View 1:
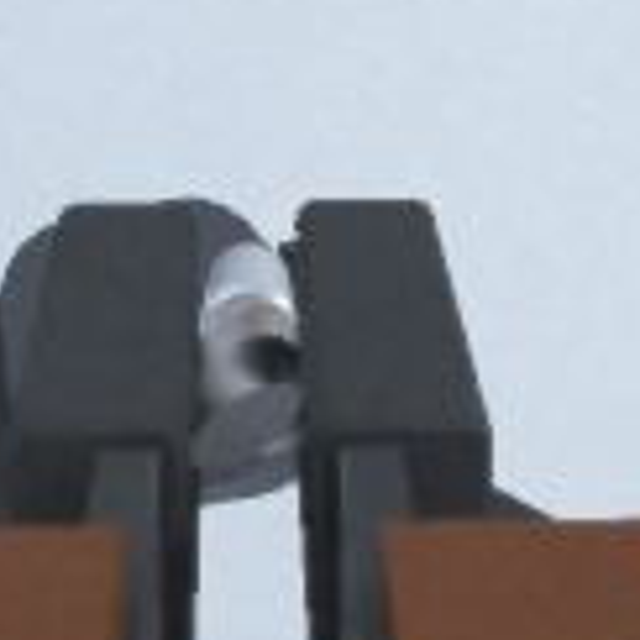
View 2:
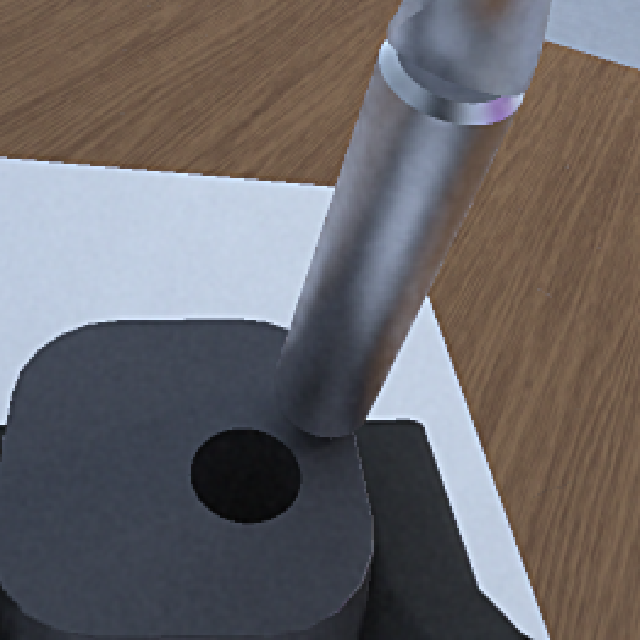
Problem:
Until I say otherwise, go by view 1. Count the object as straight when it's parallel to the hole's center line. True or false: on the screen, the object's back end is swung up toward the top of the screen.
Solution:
False
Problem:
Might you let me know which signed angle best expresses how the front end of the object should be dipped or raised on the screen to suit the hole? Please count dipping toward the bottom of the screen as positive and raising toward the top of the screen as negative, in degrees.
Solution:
+14°
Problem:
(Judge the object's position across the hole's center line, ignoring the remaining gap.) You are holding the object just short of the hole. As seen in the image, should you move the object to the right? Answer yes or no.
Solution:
No
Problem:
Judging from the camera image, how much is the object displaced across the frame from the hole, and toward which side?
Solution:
5.4 mm toward the right
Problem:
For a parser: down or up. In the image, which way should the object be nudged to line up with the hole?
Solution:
down
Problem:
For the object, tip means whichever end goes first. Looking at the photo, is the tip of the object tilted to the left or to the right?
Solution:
To the left.
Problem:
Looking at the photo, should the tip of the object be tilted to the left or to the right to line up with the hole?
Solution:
To the right.
